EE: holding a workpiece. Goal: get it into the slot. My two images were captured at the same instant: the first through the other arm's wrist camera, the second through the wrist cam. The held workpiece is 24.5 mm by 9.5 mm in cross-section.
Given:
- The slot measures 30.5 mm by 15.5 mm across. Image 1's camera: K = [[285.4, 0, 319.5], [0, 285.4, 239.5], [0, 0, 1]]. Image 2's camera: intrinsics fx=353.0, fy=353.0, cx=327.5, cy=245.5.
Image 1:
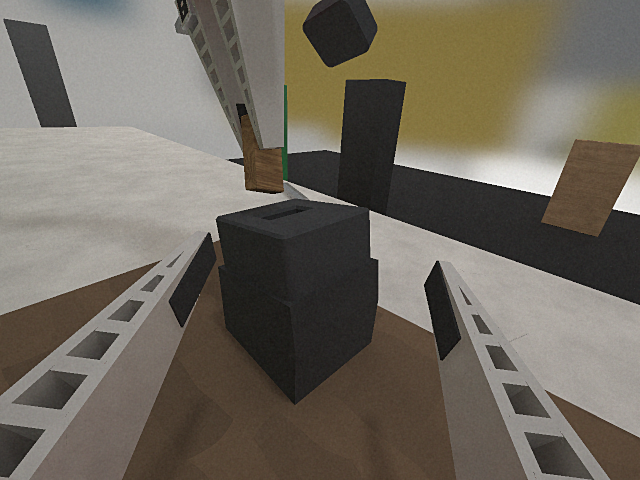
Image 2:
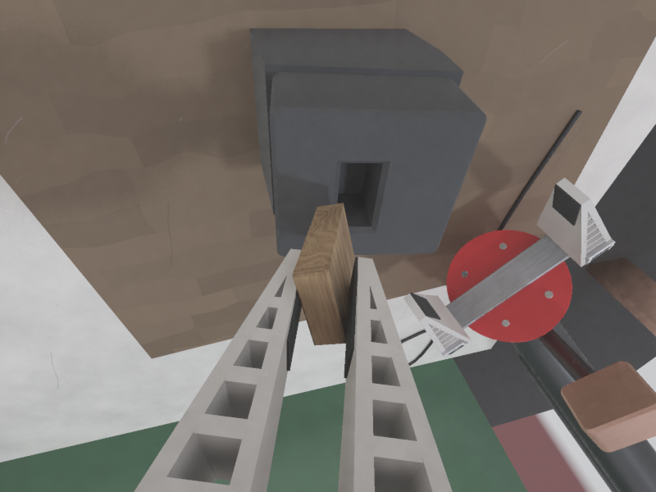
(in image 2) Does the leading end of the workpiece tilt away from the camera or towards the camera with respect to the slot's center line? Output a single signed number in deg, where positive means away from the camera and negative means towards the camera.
16

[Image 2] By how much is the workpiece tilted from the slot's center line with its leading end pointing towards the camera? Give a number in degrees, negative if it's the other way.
-16

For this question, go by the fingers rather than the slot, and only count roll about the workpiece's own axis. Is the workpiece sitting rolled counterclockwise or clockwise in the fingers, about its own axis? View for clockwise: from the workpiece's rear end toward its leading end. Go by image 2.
Counterclockwise

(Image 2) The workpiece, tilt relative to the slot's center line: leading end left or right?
Right

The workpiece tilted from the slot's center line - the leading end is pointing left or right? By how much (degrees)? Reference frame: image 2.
Right, 9°

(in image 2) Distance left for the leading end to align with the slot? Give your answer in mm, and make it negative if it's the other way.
-10.3

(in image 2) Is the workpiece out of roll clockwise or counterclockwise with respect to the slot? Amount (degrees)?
Counterclockwise, 16°

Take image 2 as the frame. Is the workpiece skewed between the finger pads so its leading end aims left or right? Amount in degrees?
Right, 3°

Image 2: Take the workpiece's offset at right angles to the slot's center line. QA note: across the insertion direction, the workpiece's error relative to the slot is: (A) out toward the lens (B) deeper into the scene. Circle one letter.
B

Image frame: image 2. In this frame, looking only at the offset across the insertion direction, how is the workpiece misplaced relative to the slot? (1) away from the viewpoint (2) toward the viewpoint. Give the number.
1
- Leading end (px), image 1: [265, 191]
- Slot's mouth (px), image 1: [284, 212]
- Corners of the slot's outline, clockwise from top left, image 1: [256, 215], [295, 206], [310, 208], [271, 219]
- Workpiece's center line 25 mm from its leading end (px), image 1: [263, 151]
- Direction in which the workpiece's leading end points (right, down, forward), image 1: [0.06, 1.00, 0.01]
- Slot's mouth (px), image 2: [358, 200]
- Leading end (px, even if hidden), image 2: [337, 234]
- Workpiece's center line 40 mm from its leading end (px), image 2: [322, 302]
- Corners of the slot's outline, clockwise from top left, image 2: [341, 165], [384, 166], [371, 229], [335, 230]
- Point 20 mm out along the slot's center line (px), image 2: [366, 234]
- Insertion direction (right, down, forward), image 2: [-0.09, -0.69, 0.72]
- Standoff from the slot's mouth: 13.2 mm
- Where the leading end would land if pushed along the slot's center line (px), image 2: [333, 212]
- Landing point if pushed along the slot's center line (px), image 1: [268, 212]

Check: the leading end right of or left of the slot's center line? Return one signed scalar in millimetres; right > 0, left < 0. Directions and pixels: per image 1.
-9.9

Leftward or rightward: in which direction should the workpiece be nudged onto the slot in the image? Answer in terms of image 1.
Rightward
